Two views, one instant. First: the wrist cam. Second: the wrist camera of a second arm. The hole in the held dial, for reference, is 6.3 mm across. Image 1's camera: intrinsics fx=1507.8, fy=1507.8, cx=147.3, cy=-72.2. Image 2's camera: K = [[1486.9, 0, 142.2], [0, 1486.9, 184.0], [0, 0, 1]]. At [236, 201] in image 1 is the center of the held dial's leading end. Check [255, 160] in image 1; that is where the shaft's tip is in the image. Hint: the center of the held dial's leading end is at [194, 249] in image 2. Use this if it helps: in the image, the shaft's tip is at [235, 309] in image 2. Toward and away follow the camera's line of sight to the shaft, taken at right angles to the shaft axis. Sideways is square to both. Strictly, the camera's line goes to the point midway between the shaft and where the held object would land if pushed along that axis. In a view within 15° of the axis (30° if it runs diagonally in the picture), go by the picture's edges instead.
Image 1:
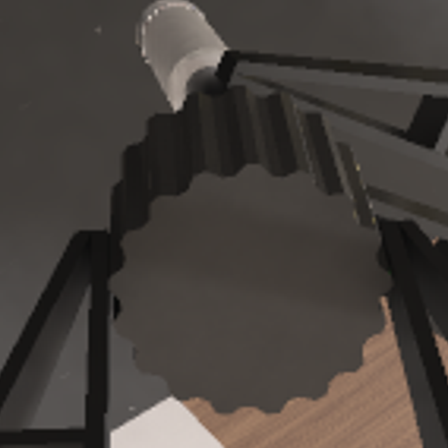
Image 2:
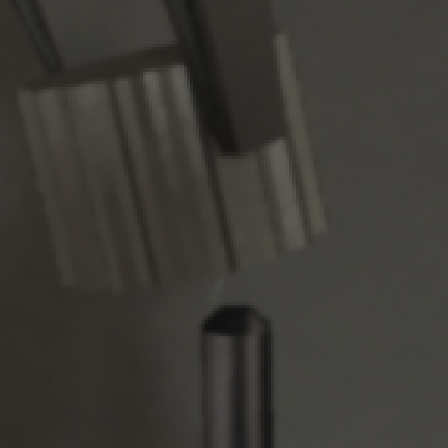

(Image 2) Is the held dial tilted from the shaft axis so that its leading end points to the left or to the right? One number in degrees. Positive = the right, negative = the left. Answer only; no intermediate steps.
10.7
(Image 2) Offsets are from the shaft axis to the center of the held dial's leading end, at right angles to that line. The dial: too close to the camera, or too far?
Too far
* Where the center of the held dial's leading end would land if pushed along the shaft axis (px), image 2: [196, 305]
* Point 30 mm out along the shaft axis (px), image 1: [326, 270]
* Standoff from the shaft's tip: 5.0 mm
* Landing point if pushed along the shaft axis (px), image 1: [227, 185]
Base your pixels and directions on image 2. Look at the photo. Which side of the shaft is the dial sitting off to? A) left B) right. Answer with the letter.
A
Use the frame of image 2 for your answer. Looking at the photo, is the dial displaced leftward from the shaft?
Yes
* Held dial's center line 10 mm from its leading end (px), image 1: [244, 254]
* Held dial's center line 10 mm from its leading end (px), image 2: [168, 135]
